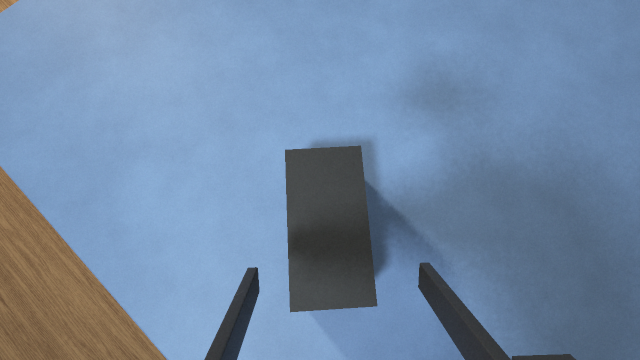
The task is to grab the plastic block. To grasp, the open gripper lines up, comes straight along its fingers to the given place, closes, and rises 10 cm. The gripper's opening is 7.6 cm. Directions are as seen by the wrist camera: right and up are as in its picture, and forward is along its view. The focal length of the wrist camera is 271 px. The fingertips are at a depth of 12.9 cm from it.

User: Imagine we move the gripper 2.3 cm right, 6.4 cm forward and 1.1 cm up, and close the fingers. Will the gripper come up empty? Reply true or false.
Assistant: true

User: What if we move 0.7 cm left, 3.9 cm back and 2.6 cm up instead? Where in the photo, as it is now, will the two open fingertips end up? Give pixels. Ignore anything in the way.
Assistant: [211, 244] and [440, 238]

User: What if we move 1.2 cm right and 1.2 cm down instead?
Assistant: [284, 303] and [443, 299]
